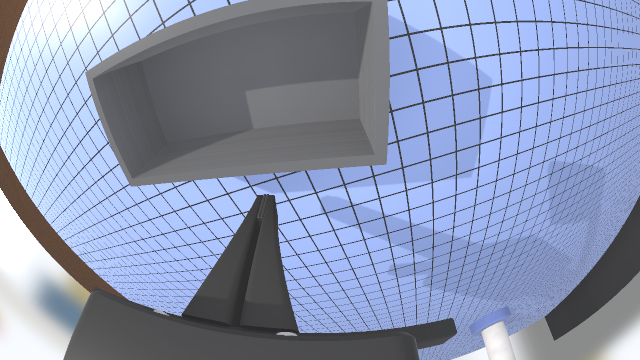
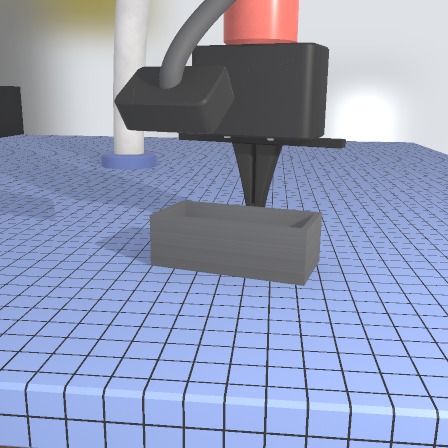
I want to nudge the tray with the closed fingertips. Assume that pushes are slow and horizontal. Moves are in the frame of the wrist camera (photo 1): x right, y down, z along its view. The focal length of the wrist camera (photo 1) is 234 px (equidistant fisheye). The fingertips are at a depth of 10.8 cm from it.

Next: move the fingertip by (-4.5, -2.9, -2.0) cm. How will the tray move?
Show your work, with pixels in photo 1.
The push goes from (268, 204) to (164, 141).
In photo 1, it goes mostly left.
The center of mass is at (231, 86).
The push's line passes below the center of mass.
Pushing left, below the center of mass, turns it clockwise.
Answer: It slides, and turns clockwise by about 15° (seen from above).

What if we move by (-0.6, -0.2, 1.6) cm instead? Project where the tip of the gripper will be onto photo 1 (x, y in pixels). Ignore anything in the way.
(263, 197)
